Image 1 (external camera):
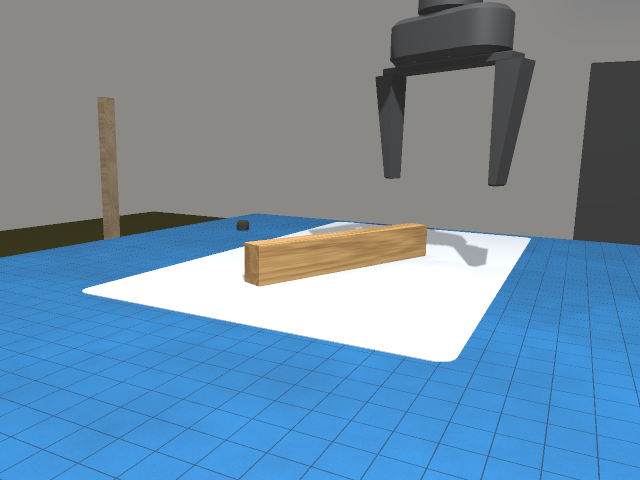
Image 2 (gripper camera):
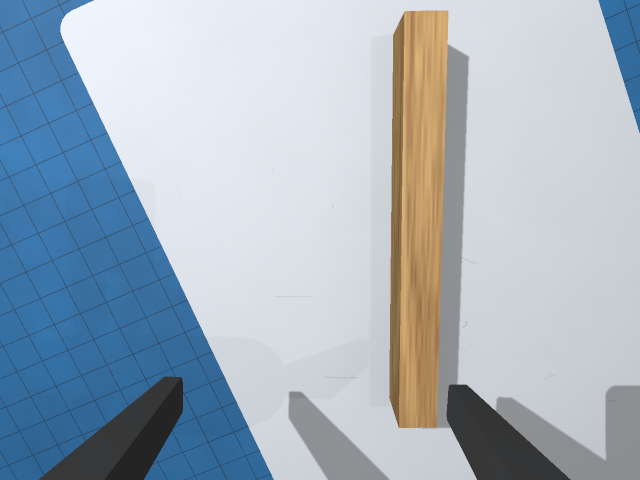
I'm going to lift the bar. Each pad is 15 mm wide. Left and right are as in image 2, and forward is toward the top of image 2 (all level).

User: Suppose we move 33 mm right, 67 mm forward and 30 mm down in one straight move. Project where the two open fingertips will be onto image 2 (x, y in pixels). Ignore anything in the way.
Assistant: [274, 211] and [509, 218]

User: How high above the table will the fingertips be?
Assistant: 44 mm

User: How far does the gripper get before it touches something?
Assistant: All the way

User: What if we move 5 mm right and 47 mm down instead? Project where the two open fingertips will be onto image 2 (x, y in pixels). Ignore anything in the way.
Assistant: [224, 345] and [429, 351]
